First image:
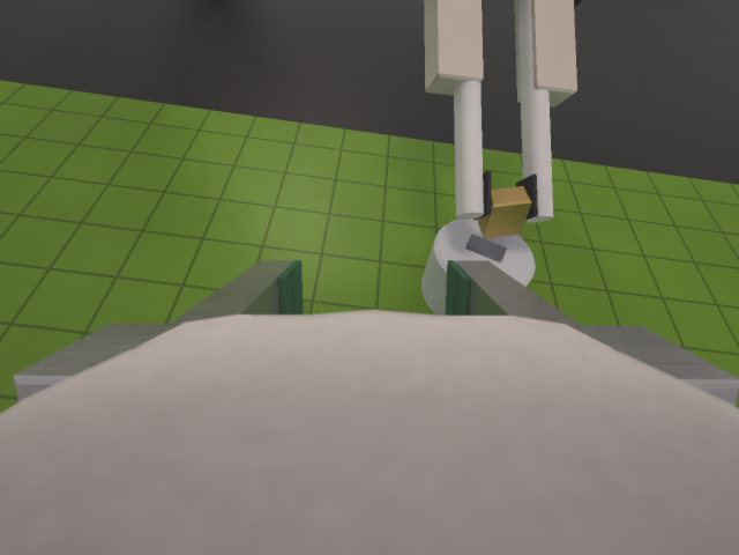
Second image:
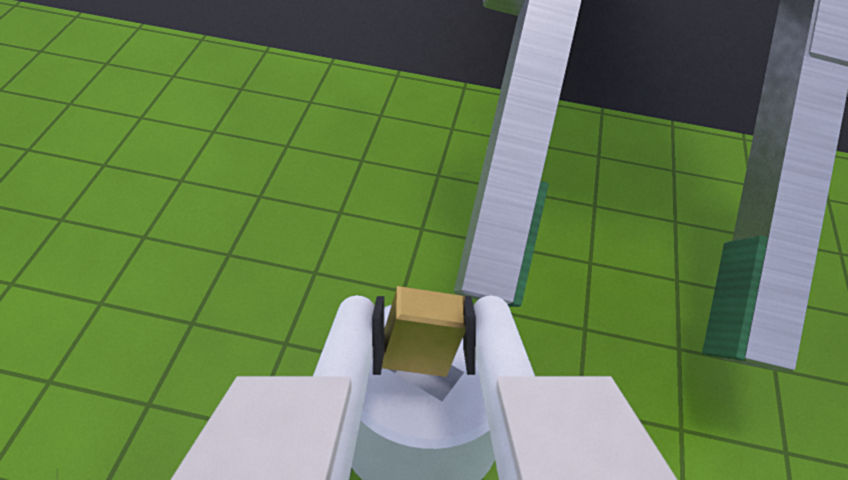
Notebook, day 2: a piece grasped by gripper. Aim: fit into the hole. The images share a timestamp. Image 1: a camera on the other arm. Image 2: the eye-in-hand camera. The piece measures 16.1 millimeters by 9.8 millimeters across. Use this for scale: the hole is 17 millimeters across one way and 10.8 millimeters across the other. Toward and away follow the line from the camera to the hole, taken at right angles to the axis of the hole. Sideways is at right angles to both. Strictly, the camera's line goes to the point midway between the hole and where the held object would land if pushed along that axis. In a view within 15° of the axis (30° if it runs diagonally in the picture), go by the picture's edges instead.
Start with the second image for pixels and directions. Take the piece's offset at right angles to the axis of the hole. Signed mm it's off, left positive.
3.3 mm
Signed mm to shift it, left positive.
-3.3 mm
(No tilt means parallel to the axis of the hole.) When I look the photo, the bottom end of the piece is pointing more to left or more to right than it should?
left
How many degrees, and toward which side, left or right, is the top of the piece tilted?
8 degrees, right
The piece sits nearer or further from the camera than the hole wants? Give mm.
Nearer, 3.1 mm.
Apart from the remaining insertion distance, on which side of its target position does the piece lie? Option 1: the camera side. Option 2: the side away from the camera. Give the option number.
1
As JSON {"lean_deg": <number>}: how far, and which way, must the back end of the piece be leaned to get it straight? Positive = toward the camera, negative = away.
{"lean_deg": 2}
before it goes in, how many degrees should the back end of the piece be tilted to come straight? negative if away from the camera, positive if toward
+2°
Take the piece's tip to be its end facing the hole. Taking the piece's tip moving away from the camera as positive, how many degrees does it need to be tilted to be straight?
2°
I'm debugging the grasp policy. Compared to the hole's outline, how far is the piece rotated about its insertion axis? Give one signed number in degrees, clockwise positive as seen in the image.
-33°
